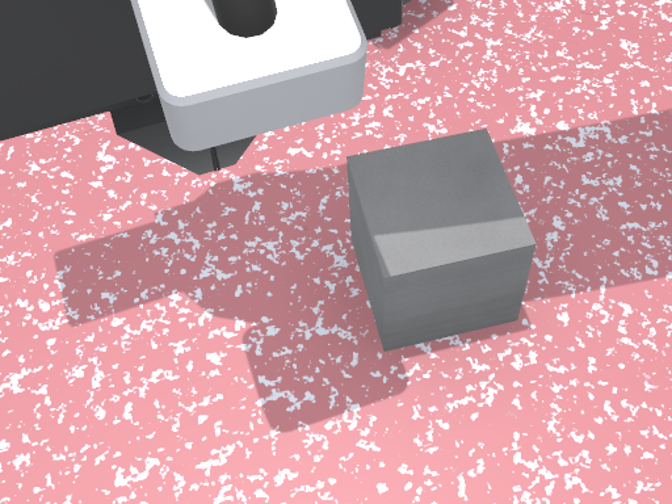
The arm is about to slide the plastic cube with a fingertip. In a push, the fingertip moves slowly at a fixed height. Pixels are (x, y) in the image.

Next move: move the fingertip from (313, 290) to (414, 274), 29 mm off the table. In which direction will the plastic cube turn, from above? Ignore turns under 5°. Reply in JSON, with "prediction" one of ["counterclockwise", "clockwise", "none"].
{"prediction": "counterclockwise"}
